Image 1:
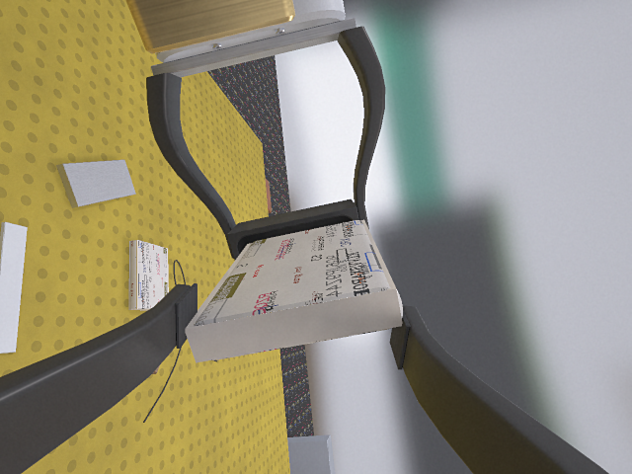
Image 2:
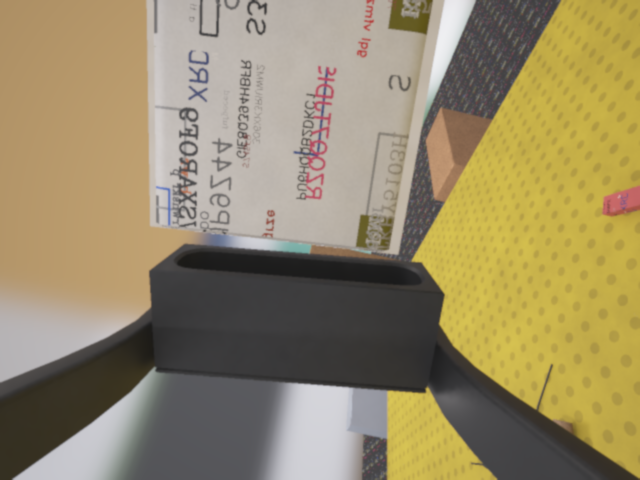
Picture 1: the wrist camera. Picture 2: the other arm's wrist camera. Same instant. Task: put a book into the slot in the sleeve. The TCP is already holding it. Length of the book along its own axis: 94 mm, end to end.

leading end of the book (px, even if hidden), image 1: [308, 242]
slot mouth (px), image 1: [295, 239]
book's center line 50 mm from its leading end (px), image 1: [302, 275]
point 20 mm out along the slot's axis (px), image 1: [294, 249]
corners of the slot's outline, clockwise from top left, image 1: [234, 238], [351, 214], [356, 240], [241, 264]
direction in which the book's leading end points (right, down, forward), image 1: [0.03, -0.27, 0.96]
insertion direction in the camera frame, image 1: [-0.01, -0.25, 0.97]
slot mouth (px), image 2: [300, 265]
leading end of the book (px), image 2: [276, 234]
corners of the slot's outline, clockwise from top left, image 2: [168, 265], [191, 247], [413, 264], [427, 286]
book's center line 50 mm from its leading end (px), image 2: [292, 41]
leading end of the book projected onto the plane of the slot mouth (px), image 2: [274, 262]
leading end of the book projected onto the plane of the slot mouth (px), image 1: [308, 238]

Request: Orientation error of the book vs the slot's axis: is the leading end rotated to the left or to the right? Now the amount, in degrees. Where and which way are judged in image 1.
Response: right, 2 degrees

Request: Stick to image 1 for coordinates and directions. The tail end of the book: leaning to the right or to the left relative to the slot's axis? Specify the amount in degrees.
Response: left, 2 degrees

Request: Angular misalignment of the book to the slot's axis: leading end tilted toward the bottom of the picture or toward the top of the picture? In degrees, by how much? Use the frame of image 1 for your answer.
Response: up, 1 degree

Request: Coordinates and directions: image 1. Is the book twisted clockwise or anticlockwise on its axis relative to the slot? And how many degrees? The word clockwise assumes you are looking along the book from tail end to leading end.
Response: 0 degrees

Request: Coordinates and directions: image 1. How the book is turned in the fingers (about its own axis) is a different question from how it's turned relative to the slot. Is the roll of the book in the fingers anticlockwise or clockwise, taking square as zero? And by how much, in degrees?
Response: anticlockwise, 18 degrees

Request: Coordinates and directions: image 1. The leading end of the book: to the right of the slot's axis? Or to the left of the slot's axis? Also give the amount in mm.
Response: right, 7.6 mm

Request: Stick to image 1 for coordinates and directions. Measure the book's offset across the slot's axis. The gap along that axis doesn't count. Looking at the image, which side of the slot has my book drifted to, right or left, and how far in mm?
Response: Right, 7.6 mm

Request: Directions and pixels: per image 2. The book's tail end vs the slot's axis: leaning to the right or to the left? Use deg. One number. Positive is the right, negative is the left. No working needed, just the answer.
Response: 2

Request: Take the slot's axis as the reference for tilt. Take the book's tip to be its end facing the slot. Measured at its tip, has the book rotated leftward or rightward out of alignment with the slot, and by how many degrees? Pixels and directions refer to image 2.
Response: Leftward, 2°
